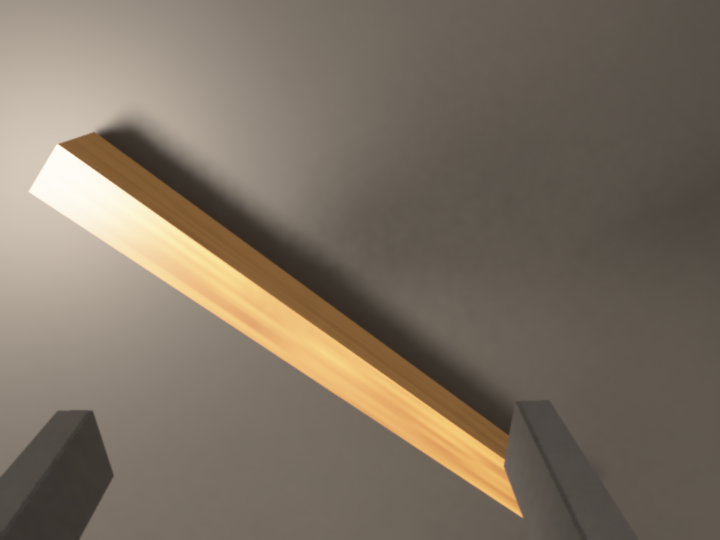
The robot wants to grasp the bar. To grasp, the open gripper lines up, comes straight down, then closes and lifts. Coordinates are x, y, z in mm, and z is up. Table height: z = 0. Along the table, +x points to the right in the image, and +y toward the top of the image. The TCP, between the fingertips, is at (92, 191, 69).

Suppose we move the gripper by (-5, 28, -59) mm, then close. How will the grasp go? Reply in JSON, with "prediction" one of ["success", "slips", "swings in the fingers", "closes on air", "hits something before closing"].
{"prediction": "hits something before closing"}

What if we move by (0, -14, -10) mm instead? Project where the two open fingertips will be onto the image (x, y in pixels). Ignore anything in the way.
(138, 456) and (487, 447)

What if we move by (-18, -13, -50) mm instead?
(130, 354) and (396, 349)

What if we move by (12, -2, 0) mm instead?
(162, 448) and (562, 439)

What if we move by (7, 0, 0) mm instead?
(137, 443) and (540, 434)

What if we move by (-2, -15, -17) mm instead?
(142, 435) and (470, 428)

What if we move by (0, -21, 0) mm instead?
(126, 514) and (496, 504)

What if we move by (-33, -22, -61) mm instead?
(105, 355) and (348, 351)
